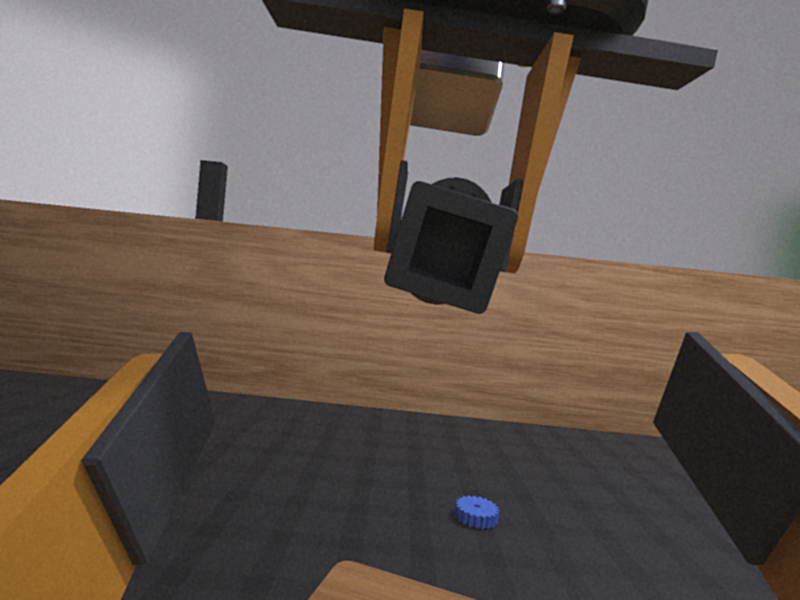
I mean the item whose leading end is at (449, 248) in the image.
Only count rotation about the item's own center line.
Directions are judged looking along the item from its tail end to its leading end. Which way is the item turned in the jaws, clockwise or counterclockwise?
Counterclockwise

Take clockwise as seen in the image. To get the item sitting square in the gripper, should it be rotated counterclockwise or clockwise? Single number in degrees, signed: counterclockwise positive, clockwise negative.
+7.8

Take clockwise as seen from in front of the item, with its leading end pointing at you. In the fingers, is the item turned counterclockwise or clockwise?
Clockwise

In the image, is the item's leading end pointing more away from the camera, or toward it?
Toward

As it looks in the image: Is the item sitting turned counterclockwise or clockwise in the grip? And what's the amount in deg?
7.8° clockwise
